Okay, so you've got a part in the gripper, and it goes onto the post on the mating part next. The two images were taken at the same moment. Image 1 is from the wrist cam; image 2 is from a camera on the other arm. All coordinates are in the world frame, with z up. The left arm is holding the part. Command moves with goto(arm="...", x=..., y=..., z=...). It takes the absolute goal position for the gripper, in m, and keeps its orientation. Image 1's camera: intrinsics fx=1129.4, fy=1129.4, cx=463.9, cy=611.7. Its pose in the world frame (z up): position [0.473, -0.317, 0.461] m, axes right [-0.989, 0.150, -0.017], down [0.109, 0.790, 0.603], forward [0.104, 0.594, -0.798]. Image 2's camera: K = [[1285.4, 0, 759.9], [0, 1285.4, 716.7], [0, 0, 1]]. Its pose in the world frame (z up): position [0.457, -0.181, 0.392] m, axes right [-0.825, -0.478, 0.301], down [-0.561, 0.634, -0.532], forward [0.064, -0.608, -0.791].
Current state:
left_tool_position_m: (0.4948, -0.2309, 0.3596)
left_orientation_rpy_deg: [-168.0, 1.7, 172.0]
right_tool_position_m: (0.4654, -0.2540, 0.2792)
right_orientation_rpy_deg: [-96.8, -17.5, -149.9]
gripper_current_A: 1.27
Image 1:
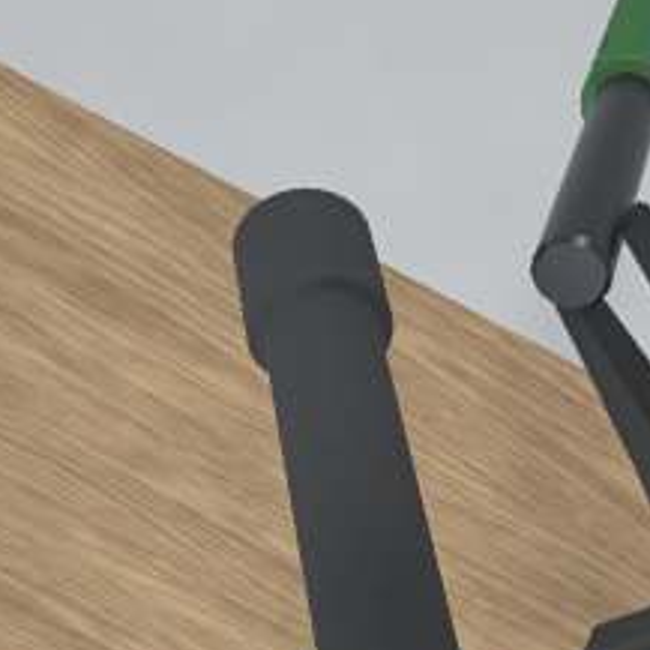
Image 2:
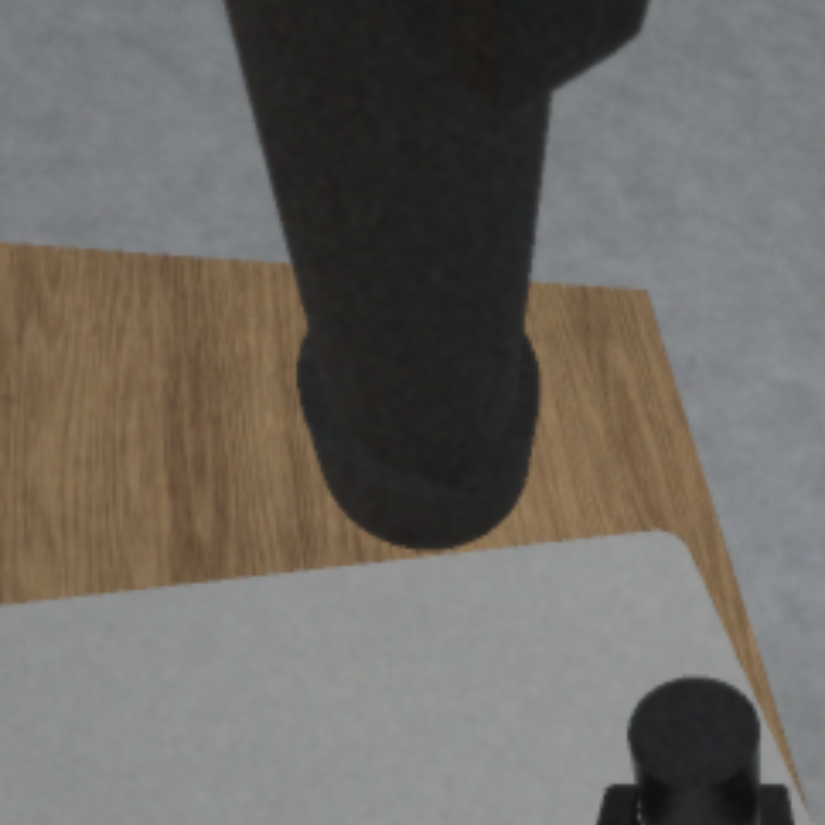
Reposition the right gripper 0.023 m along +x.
goto(arm="right", x=0.4884, y=-0.2540, z=0.2792)
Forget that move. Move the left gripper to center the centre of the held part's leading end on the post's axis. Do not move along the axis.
goto(arm="left", x=0.4570, y=-0.2195, z=0.3676)
